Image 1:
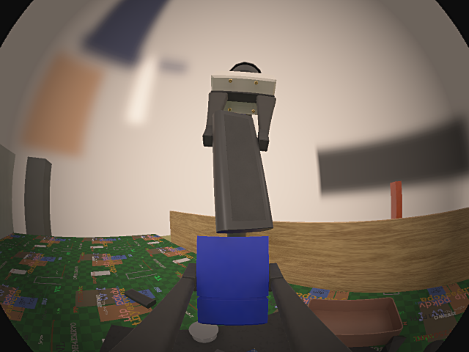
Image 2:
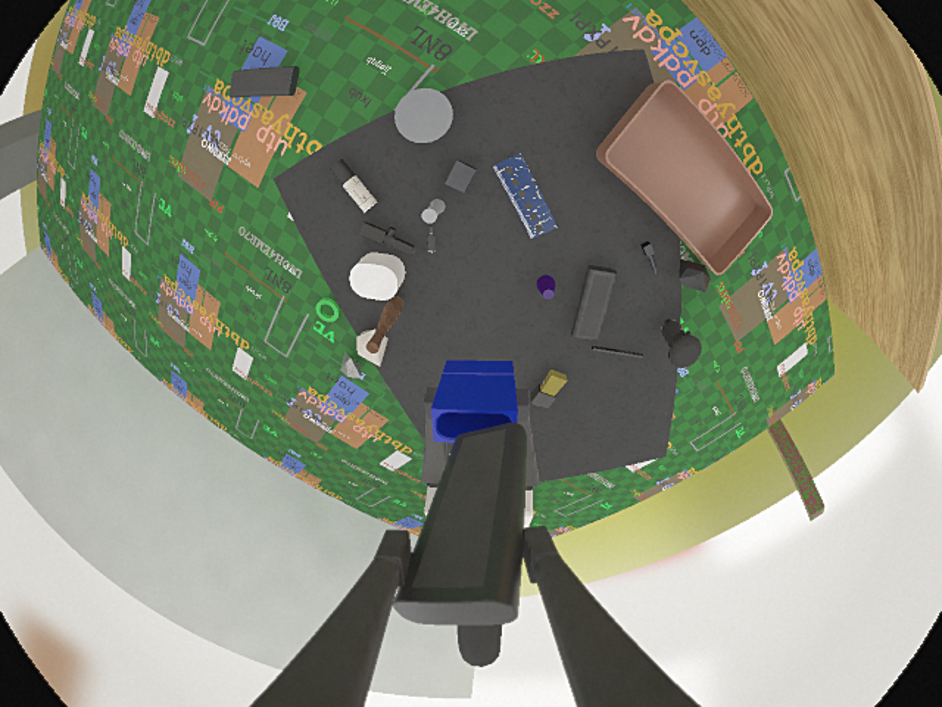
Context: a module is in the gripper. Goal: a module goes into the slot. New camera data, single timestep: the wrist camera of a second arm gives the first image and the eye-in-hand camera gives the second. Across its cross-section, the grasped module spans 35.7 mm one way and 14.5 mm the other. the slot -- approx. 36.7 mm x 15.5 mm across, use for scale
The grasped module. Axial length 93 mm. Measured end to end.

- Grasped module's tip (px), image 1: [245, 231]
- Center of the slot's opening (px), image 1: [232, 236]
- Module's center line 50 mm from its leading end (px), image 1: [237, 160]
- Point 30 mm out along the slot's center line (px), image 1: [232, 191]
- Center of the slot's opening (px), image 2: [474, 427]
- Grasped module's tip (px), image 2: [490, 440]
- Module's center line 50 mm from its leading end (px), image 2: [475, 513]
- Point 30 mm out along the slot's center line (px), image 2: [469, 469]
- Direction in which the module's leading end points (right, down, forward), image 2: [0.16, -0.31, 0.94]
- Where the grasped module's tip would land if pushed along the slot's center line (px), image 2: [490, 436]
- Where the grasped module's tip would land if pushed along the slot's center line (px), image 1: [246, 236]

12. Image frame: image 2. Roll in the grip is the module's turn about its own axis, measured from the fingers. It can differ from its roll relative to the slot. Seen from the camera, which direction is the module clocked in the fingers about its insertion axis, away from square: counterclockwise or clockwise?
counterclockwise

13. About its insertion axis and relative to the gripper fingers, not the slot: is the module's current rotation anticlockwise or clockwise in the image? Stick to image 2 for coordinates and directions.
anticlockwise

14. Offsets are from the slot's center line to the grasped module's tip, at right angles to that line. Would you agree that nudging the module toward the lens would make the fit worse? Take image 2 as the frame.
No

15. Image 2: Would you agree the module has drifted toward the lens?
No

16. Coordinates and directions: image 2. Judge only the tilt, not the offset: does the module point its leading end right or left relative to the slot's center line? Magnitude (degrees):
Right, 5.3°

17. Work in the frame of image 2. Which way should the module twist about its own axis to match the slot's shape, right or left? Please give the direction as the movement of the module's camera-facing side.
Right

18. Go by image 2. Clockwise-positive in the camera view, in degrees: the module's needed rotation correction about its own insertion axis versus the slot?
19.5°

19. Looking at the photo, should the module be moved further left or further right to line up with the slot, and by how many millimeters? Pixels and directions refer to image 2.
Further left, 8.2 mm

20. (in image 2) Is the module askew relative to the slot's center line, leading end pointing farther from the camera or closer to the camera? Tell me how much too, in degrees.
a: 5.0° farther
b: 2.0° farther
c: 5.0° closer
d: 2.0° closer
a

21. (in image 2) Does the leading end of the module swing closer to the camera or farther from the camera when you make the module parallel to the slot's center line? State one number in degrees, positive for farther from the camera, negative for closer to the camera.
-5.0
